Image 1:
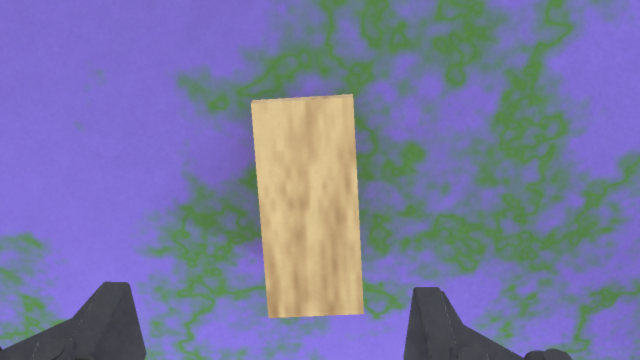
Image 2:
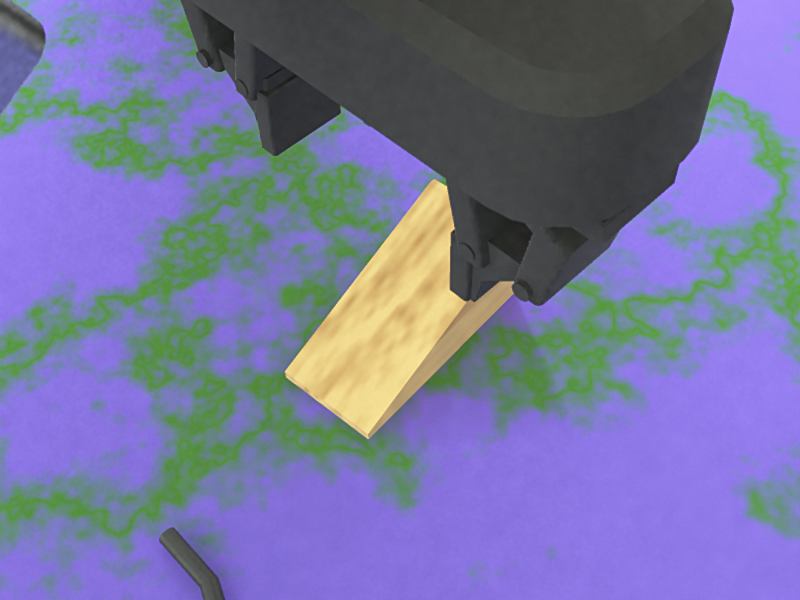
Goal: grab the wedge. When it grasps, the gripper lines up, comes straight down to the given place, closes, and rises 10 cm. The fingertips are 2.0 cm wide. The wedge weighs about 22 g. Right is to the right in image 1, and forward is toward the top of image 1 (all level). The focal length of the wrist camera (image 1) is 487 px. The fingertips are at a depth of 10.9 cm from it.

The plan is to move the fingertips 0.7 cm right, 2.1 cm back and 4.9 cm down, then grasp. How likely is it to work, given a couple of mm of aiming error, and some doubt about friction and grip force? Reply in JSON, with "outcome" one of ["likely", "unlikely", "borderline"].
{"outcome": "borderline"}

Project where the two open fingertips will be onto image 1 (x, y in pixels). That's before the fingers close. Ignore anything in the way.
[220, 255] and [401, 258]

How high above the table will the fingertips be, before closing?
2.3 cm

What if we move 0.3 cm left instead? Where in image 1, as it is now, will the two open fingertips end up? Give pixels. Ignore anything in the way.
[123, 319] and [392, 323]

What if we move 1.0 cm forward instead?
[130, 286] and [411, 291]

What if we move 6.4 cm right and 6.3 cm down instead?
[392, 179] and [572, 182]

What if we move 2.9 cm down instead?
[173, 240] and [392, 244]
